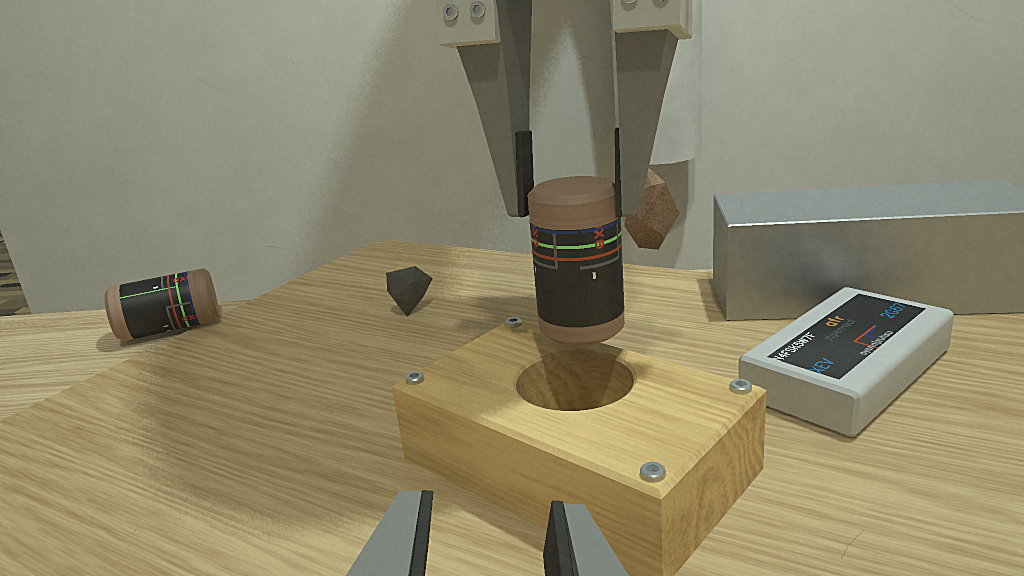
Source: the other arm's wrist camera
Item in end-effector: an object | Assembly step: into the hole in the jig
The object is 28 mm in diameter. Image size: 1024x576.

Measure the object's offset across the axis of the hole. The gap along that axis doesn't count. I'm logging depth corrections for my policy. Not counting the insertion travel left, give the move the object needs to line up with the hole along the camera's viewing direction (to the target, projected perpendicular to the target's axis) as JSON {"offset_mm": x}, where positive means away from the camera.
{"offset_mm": -15.2}
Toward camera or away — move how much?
15.2 mm toward the camera.
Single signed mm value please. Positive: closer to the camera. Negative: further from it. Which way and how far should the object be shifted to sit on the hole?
15.2
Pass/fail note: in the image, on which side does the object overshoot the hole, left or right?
Right
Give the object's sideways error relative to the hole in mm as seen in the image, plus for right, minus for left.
+3.5 mm
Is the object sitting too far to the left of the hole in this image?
No
